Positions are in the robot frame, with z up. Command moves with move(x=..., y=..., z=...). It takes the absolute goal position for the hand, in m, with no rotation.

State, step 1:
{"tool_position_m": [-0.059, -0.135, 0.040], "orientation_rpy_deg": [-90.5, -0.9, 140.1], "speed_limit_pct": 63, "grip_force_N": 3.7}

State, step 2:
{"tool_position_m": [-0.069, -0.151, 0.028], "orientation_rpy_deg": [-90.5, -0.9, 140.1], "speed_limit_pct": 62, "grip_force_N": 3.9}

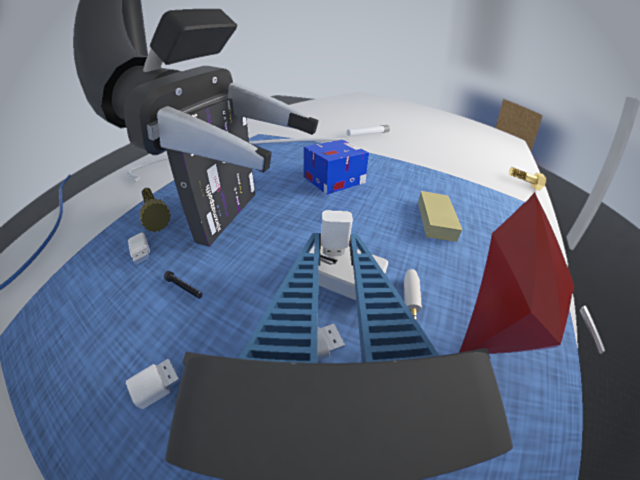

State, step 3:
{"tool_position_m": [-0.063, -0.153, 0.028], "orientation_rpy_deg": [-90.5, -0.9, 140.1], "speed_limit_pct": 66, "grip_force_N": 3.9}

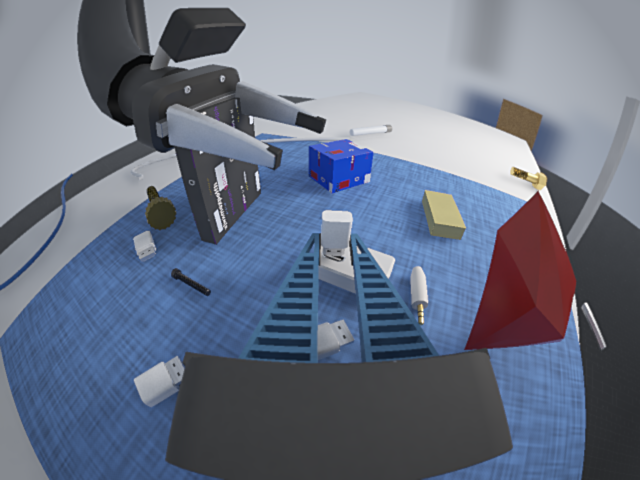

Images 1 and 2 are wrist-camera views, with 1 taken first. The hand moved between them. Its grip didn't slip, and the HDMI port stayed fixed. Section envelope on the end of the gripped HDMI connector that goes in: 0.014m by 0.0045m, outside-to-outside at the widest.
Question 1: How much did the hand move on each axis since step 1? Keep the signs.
[-0.004, -0.018, -0.012]

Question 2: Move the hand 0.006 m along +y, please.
move(x=-0.063, y=-0.147, z=0.028)

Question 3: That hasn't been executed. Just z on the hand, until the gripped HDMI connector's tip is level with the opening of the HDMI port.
move(x=-0.063, y=-0.153, z=0.025)
